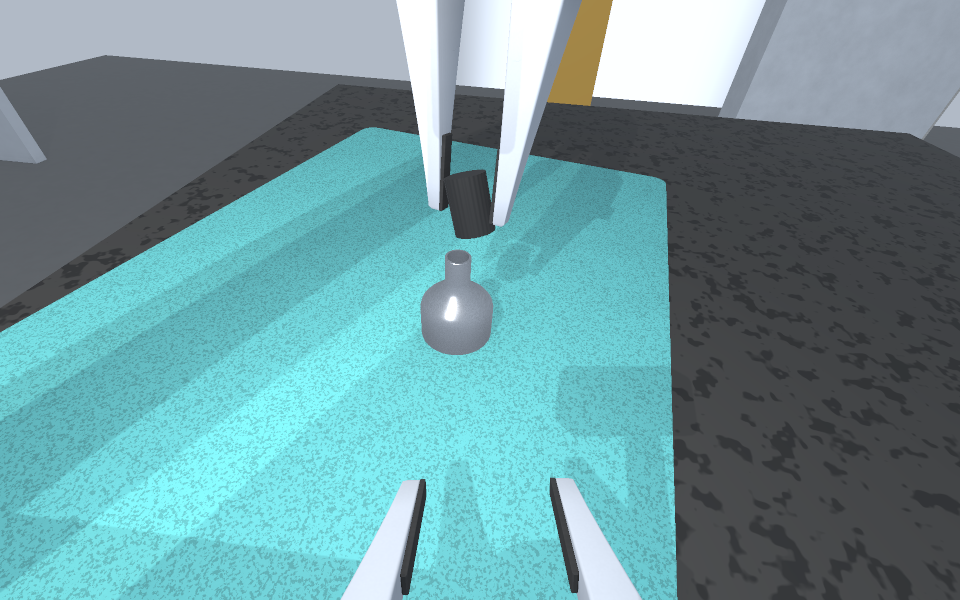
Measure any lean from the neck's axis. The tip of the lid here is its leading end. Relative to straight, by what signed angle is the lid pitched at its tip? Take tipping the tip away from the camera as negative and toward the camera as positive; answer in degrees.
+15°
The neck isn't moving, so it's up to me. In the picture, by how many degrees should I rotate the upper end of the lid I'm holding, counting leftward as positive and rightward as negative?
-13°
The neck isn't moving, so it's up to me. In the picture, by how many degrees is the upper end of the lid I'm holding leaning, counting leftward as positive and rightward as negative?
13°
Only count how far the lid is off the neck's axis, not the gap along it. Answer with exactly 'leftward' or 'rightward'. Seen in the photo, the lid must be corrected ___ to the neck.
leftward
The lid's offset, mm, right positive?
8.3 mm
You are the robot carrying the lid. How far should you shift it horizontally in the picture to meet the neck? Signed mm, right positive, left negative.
-8.3 mm
